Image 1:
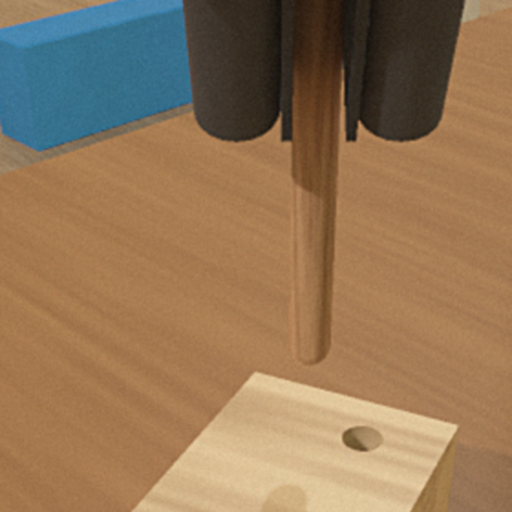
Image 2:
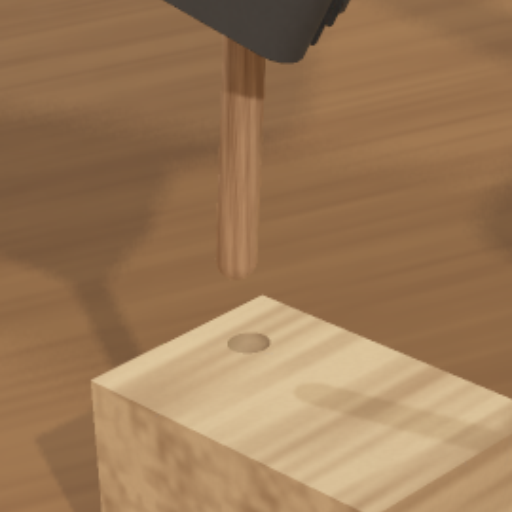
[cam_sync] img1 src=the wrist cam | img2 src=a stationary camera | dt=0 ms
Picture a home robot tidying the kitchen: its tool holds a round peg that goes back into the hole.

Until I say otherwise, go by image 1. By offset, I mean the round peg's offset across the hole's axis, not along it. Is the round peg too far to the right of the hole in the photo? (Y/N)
N
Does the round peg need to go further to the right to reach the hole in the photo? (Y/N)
Y
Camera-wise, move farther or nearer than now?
Farther
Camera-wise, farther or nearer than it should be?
Nearer
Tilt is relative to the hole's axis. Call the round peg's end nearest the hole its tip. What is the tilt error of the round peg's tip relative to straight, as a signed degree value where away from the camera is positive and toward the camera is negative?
+5°
